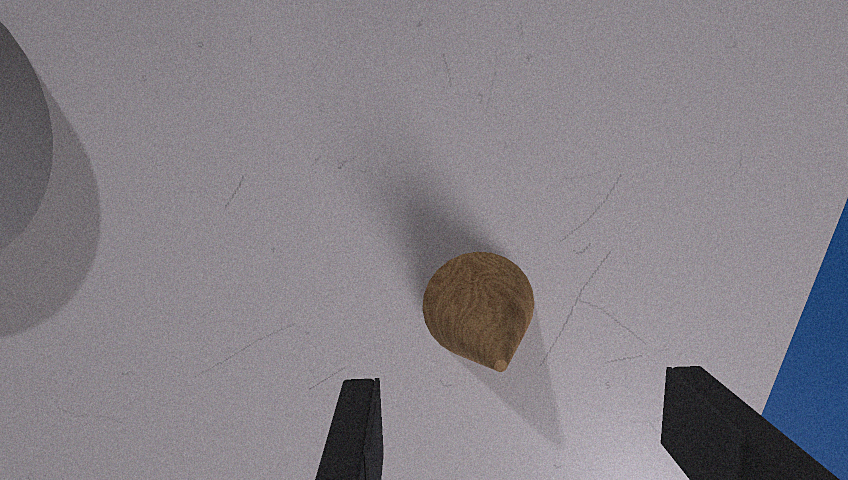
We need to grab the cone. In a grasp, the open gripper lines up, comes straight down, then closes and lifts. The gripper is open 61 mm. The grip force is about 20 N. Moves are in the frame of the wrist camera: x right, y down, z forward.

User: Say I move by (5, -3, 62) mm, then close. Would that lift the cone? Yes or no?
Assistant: Yes

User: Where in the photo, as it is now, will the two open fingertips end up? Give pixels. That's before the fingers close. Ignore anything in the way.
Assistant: (412, 343) and (590, 336)

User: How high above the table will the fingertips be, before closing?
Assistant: 29 mm

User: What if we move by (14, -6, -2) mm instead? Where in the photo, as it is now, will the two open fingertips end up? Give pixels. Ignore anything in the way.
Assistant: (449, 390) and (734, 379)

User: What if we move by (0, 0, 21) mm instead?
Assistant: (388, 388) and (624, 378)
